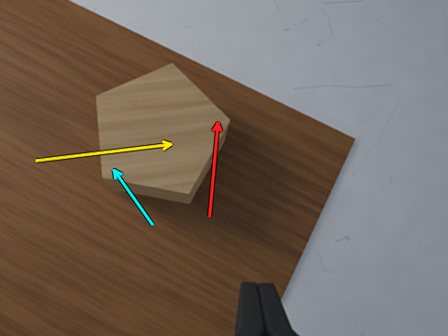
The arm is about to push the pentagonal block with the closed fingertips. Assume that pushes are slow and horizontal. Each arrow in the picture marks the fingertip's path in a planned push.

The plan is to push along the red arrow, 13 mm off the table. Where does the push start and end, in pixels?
From [209, 216] to [217, 123]

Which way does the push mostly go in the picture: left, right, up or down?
up

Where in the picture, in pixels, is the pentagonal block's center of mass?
[161, 140]

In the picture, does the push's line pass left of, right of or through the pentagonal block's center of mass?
Right of it

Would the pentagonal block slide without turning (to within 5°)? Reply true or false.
false
